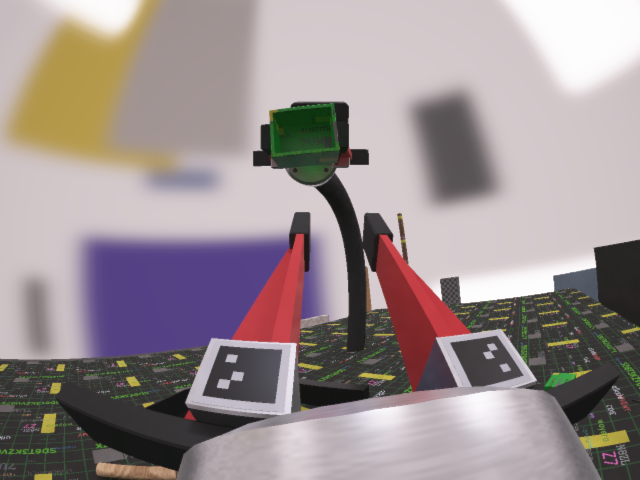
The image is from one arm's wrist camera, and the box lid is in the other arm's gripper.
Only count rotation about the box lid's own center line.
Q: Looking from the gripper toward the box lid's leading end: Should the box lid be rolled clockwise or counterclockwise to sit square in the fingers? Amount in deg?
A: counterclockwise, 5 degrees
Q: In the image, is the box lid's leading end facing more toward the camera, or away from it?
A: toward
